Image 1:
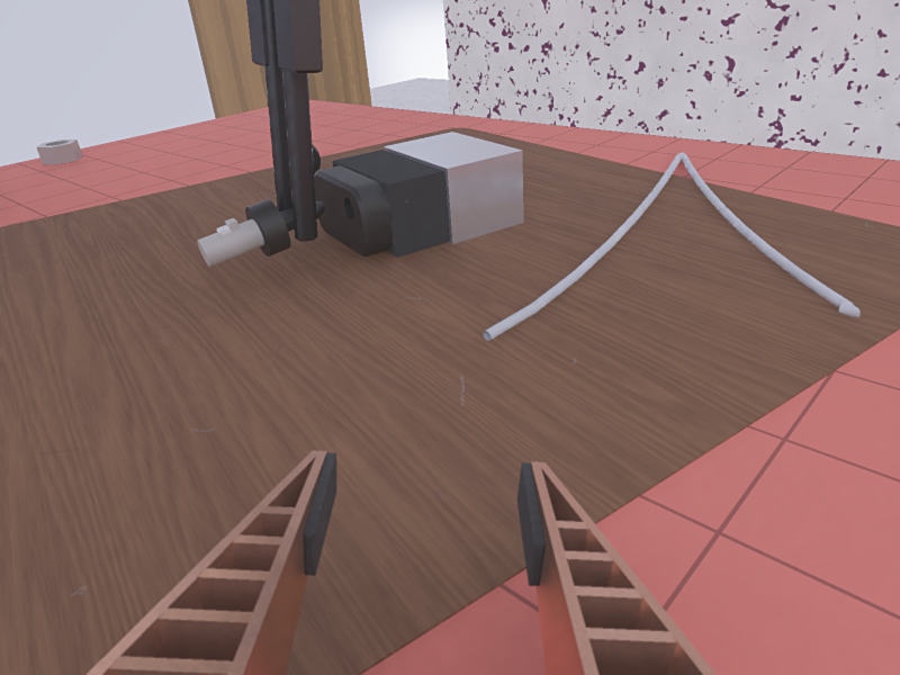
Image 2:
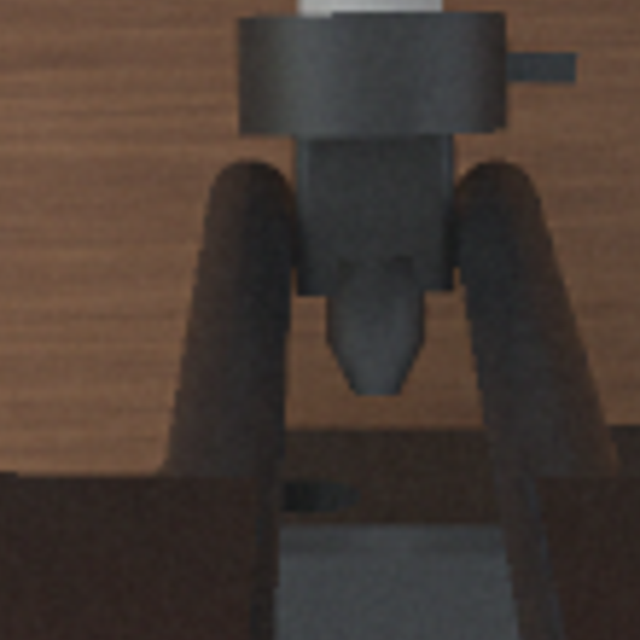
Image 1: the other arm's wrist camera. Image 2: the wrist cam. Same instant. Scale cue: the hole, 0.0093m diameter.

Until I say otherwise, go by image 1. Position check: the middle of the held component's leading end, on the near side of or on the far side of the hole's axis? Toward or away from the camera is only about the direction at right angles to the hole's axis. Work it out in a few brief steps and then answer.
Image 1: tip at (323, 206), hole at (348, 208)
Image 2: tip at (376, 393), hole at (305, 496)
Let g be the gap along the axis, d the offset away from image 1's camera, and s the offset downward in image 1
s ≈ -3.5 mm
In image 1 it looks 10.5 mm out along the axis: 0.93 g + 0.37 d = 10.5
In image 2 it looks 5.8 mm across the axis (right is positive): 0.95 d - 0.31 s = 5.8
Solving: g = 9.3 mm, d = 5.0 mm
Final answer: far side

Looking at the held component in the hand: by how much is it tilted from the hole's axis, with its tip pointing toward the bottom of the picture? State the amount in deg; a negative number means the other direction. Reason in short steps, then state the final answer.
Tip at (323, 206)
50 mm back along its center line: (213, 250)
If it were straight, that would be at (207, 234)
The difference has a component of 16.2 px toward the bottom of the picture
At about 2.55 px/mm, that's 16.2 / 2.55 = 6.4 mm
Its tail end leans asin(6.4 / 50) = 7° that way, so its tip points toward the top of the picture
Final answer: -7

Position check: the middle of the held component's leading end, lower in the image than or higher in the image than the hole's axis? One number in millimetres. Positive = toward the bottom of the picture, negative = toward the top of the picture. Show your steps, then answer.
Tip at (323, 206), hole at (348, 208)
Gap along the axis ≈ 9.3 mm
Pushed straight in, it lands at (342, 201)
Its miss has a component of 8.2 px toward the top of the picture
Scale that way ≈ 2.34 px/mm
Offset = 8.2 / 2.34 = 3.5 mm
Final answer: -3.5

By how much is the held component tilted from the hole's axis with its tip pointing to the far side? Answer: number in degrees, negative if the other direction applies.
-2
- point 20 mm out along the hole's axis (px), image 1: (305, 219)
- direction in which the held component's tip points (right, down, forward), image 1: [0.82, -0.43, 0.39]
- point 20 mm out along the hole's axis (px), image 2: (304, 260)
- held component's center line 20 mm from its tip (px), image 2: (373, 147)
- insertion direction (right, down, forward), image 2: [0.01, 1.00, 0.09]
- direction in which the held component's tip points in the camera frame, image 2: [0.01, 1.00, -0.04]
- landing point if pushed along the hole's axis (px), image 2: (376, 502)

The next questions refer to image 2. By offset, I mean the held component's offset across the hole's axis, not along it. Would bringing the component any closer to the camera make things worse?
Yes
